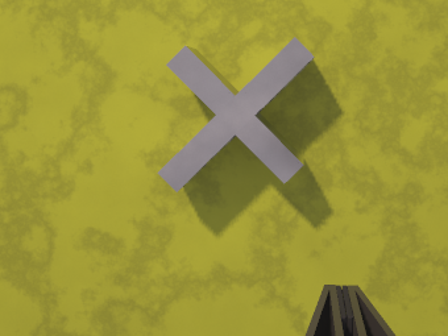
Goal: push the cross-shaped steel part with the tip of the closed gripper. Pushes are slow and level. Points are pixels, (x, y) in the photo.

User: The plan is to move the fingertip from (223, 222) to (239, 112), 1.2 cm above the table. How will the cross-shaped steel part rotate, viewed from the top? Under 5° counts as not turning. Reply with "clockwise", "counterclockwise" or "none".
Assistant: none
